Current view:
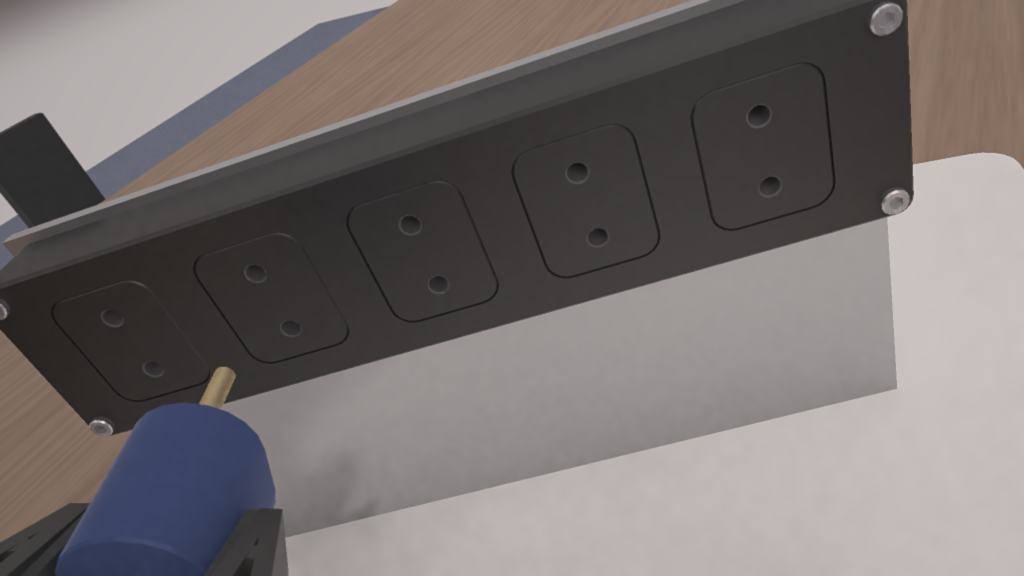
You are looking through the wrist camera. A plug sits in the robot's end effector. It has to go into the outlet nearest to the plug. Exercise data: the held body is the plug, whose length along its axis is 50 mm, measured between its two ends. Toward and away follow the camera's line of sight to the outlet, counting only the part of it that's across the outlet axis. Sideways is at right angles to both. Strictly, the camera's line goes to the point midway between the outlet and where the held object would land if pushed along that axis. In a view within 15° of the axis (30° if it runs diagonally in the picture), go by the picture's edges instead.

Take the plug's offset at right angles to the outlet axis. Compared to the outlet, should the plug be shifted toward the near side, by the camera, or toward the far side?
Toward the near side, 1.2 mm.
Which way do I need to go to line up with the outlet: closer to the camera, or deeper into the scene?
Closer to the camera.
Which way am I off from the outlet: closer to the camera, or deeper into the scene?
Deeper into the scene.
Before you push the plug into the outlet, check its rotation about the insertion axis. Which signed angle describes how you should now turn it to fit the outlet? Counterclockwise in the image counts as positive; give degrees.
+19°
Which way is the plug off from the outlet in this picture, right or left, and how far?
Right, 1.4 mm
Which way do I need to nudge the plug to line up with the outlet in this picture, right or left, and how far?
Left, 1.4 mm
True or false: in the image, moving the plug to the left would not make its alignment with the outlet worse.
True
